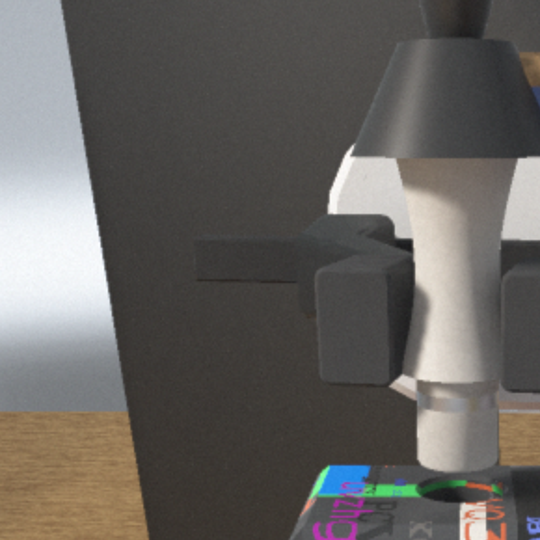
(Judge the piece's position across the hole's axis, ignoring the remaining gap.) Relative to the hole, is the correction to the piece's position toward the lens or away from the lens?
Away from the lens
